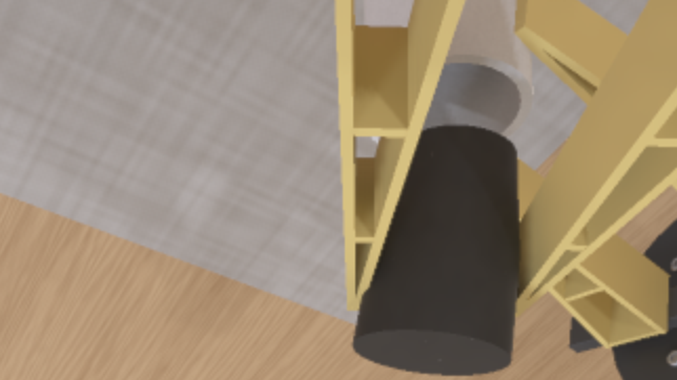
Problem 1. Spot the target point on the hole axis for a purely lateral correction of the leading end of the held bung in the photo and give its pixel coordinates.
(446, 164)
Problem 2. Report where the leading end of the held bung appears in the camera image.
(457, 155)
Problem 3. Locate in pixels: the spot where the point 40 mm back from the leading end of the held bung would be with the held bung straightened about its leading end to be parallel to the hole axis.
(460, 337)
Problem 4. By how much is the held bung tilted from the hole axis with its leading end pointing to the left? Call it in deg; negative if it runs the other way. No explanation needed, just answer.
-8
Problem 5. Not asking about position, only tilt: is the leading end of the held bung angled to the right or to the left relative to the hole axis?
right
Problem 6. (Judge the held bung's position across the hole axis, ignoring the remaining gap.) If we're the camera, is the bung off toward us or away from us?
toward us
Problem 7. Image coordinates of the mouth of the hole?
(446, 112)
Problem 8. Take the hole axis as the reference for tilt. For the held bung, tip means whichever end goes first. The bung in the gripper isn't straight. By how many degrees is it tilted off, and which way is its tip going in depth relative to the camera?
5°, tip toward the camera
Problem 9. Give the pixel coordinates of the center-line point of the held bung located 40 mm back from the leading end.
(431, 343)
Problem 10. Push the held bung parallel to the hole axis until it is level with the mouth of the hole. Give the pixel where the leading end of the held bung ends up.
(456, 102)
